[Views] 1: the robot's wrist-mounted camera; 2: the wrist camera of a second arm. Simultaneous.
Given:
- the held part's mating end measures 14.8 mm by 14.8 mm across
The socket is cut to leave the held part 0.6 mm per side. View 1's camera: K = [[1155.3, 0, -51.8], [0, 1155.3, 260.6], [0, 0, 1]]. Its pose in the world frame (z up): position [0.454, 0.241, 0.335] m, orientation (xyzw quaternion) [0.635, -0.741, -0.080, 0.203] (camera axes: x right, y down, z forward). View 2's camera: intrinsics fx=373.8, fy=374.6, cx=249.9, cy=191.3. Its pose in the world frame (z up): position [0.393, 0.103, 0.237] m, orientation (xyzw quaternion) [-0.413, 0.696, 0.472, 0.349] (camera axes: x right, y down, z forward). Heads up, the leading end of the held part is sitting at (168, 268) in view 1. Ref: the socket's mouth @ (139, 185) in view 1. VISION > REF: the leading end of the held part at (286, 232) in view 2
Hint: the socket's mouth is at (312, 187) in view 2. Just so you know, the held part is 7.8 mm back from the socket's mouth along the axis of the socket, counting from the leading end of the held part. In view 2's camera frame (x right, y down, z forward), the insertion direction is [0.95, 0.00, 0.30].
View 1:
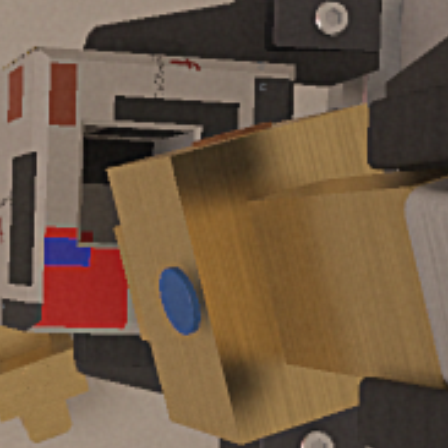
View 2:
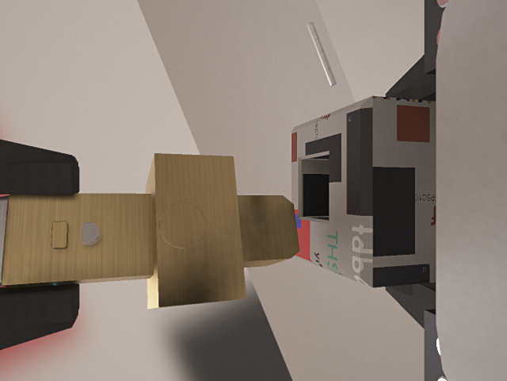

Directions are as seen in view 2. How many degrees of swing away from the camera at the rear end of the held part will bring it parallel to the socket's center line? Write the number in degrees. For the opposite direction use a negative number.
+2.7
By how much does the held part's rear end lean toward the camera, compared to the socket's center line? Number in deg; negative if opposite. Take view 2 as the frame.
+2.7
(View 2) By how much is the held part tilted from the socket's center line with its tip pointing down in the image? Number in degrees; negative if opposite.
+0.1
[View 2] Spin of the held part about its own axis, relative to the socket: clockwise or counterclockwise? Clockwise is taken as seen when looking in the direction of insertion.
Counterclockwise
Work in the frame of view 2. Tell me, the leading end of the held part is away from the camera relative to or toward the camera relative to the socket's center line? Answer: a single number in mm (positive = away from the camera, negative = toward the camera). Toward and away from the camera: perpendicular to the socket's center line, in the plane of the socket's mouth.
-0.9
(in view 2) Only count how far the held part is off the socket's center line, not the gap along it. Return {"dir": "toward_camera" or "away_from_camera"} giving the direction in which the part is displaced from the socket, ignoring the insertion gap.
{"dir": "toward_camera"}
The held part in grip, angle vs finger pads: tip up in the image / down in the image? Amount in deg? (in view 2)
0.3° down
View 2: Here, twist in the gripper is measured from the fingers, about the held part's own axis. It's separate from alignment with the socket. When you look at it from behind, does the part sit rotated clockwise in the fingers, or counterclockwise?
counterclockwise
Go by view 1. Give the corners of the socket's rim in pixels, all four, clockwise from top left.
(85, 124), (196, 130), (192, 246), (81, 242)
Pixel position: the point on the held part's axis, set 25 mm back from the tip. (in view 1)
(264, 270)
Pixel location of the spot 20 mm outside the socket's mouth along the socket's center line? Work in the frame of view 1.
(198, 176)
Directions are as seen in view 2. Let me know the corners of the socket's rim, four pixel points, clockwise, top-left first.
(299, 159), (327, 154), (327, 220), (299, 216)
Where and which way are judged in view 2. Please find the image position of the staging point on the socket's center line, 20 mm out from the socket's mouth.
(238, 187)
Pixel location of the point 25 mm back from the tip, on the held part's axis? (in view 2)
(187, 235)
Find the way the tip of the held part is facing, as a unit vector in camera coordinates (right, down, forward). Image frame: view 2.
[0.94, 0.00, 0.35]
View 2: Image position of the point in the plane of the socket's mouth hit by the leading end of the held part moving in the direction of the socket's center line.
(314, 231)
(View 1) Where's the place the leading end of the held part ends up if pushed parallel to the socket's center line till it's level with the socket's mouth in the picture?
(147, 267)
